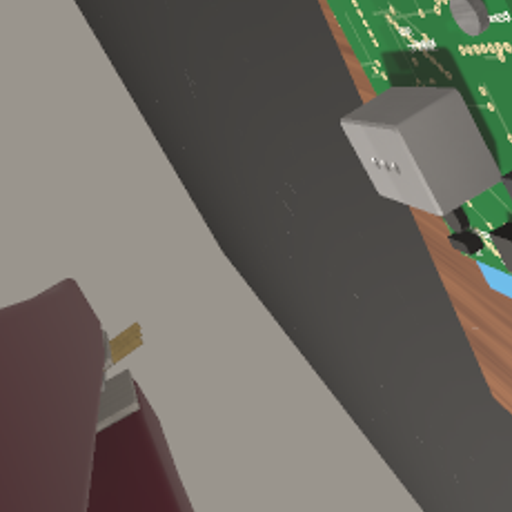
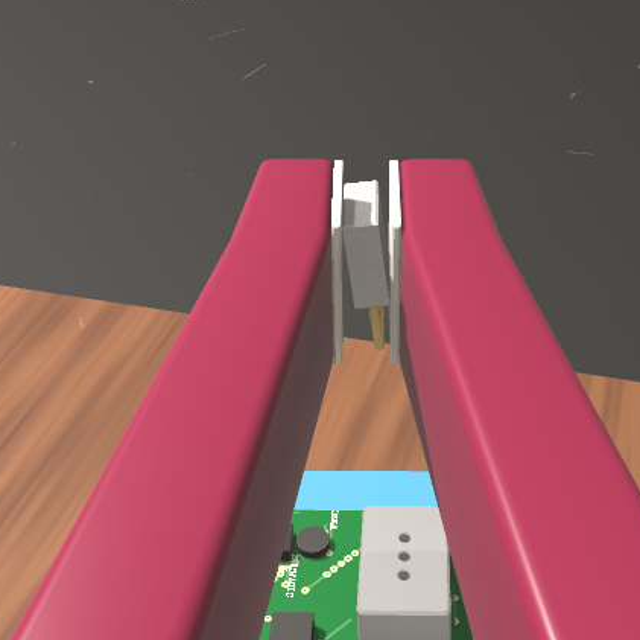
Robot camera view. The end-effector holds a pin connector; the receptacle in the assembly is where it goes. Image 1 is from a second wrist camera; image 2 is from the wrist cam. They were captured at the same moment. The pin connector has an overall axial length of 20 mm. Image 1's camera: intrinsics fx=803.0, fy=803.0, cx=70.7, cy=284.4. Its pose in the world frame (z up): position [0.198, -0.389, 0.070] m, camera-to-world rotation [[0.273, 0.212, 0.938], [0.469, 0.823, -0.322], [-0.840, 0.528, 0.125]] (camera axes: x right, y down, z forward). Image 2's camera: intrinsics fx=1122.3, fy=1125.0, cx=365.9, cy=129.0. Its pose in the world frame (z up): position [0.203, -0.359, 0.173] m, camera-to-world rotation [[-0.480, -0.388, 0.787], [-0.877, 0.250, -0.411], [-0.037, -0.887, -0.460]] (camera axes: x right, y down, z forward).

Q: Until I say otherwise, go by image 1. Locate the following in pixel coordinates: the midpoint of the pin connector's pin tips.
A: (139, 332)
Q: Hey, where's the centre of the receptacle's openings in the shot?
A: (385, 165)
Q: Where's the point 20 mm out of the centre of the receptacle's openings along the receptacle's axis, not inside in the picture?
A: (256, 244)
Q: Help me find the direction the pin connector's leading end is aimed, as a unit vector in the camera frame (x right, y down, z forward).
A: [0.79, -0.59, -0.18]
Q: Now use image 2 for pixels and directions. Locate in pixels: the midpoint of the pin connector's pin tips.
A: (379, 331)
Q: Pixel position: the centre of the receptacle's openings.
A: (404, 555)
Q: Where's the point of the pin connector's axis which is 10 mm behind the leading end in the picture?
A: (370, 268)
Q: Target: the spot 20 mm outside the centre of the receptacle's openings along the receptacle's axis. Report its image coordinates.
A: (401, 454)
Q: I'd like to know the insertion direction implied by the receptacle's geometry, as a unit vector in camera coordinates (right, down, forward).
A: [0.04, 0.89, 0.46]
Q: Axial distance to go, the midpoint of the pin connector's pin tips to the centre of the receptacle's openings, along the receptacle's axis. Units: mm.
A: 40.4 mm
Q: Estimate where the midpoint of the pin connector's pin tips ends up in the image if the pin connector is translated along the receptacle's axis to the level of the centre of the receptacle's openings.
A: (388, 547)
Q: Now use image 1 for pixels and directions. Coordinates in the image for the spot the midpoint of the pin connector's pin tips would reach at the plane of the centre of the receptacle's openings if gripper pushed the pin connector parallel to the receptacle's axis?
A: (389, 179)
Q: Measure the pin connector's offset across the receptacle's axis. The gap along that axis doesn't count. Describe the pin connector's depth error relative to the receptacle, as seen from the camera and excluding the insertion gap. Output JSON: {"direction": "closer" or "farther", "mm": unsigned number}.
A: {"direction": "farther", "mm": 2.3}
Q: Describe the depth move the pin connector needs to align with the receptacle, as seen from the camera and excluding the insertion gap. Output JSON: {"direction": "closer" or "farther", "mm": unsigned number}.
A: {"direction": "closer", "mm": 2.3}
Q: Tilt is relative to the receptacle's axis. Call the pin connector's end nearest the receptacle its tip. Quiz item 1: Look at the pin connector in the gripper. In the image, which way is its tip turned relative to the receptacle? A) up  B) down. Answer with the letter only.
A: A
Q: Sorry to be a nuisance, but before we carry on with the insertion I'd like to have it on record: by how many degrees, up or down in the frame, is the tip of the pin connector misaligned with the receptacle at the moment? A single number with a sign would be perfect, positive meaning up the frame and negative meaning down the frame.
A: +4°
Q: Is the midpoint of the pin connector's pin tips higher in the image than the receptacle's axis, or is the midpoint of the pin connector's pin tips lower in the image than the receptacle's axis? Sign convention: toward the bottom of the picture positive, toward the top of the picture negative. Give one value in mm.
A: 1.9
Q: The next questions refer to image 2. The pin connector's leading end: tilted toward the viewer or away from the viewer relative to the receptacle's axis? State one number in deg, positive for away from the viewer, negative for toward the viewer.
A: -3
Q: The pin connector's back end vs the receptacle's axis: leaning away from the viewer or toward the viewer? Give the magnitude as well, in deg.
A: 3° away
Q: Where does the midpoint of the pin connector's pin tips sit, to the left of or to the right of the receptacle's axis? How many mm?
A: 2.4 mm left
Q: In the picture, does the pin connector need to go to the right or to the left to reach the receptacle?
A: It needs to go to the right.
